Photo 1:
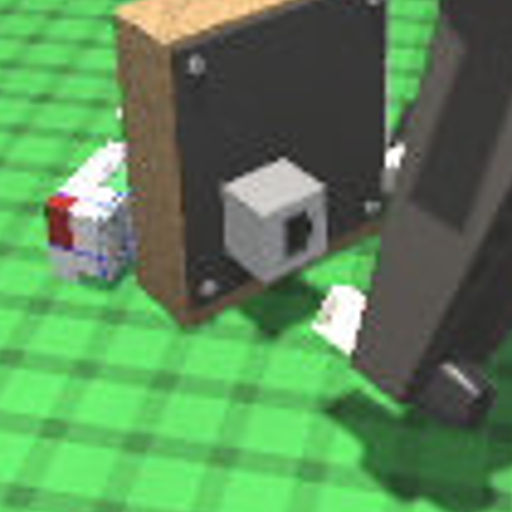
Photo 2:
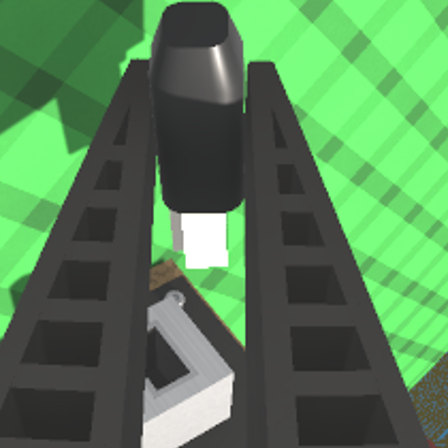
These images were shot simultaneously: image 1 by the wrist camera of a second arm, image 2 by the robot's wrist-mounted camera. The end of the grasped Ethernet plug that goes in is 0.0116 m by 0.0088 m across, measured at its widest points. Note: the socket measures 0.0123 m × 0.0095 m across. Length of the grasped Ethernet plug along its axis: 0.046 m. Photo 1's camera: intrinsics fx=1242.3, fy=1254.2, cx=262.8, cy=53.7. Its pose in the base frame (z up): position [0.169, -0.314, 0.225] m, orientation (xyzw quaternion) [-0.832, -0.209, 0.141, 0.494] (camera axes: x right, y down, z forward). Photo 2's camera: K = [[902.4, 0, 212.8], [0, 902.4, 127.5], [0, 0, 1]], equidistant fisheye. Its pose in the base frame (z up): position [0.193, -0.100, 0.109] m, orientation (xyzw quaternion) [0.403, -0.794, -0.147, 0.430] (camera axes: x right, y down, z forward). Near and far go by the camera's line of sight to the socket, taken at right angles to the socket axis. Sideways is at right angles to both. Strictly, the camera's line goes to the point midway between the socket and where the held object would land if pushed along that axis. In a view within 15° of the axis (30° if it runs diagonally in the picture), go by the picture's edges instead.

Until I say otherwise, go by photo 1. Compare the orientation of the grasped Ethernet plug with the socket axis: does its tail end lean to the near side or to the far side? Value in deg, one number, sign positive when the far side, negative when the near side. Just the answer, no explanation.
+2

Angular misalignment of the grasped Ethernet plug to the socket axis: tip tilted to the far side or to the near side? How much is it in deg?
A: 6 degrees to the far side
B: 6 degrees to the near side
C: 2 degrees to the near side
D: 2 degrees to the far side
C

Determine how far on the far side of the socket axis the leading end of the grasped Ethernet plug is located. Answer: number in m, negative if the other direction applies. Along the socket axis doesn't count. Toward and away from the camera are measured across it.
-0.0066

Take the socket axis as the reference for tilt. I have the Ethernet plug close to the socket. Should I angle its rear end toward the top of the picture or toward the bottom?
Bottom

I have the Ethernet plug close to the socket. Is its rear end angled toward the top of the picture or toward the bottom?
Top

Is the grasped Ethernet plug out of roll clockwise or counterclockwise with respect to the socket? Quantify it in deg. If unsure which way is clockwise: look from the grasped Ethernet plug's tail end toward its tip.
35 degrees clockwise
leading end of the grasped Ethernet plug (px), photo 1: x=330, y=307
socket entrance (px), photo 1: x=295, y=235
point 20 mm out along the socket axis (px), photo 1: x=345, y=272
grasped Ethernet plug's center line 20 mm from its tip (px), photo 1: x=391, y=348
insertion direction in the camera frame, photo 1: [-0.61, -0.36, 0.71]
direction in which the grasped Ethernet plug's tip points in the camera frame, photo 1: [-0.66, -0.34, 0.67]
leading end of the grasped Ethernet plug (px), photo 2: x=206, y=239
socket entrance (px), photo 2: x=156, y=358
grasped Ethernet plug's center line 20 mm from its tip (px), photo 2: x=202, y=159
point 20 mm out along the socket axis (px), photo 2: x=153, y=295
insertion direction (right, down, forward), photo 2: [-0.03, 0.72, 0.69]
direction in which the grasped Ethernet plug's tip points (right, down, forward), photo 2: [0.03, 0.69, 0.72]
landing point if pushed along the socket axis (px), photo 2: x=204, y=329
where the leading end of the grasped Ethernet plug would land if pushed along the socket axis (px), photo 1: x=261, y=252

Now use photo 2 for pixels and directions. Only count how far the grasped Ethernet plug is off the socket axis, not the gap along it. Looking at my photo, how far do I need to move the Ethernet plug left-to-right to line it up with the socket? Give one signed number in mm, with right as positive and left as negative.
-9.0 mm

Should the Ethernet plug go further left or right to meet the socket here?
left
